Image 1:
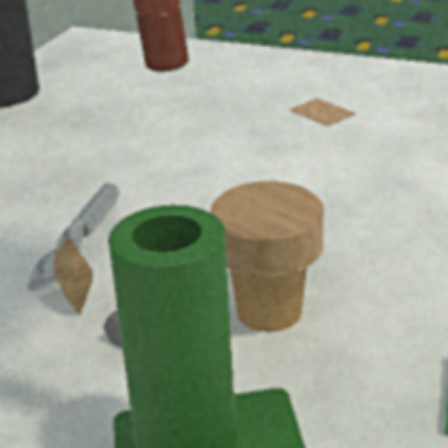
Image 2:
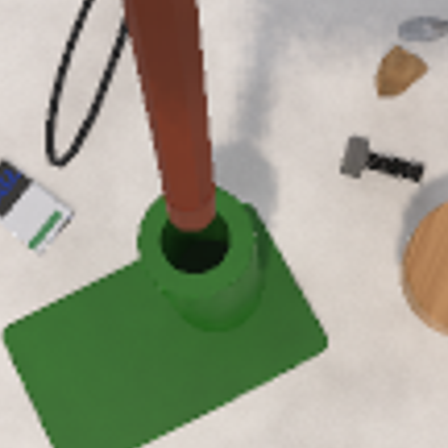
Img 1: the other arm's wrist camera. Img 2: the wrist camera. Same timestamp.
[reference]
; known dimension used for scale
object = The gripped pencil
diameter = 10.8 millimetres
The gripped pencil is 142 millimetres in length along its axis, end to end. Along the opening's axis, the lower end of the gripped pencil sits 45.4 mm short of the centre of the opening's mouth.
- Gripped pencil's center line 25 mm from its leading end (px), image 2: [185, 164]
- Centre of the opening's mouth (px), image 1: [166, 232]
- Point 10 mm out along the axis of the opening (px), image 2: [191, 231]
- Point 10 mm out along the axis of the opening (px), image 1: [163, 199]
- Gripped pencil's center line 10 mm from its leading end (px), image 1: [160, 25]
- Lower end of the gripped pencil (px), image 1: [168, 66]
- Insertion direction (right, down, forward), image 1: [0.01, 0.87, 0.50]
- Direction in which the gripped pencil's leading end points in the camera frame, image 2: [0.13, 0.50, 0.86]
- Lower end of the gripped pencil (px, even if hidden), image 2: [191, 209]
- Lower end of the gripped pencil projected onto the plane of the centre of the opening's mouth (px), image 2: [208, 249]
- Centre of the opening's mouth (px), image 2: [195, 239]
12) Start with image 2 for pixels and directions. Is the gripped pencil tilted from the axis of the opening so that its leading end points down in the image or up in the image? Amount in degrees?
6.6° down
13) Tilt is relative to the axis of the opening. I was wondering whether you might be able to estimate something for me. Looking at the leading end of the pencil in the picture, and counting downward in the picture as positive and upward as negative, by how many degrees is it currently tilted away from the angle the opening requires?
+6.6°
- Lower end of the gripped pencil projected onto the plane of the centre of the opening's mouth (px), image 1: [181, 227]
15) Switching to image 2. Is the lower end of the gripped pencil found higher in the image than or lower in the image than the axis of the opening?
Lower
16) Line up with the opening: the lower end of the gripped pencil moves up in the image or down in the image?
Up
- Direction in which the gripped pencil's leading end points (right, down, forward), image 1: [0.11, 0.89, 0.43]
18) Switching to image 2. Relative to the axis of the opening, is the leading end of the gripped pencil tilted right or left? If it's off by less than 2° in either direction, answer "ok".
Left
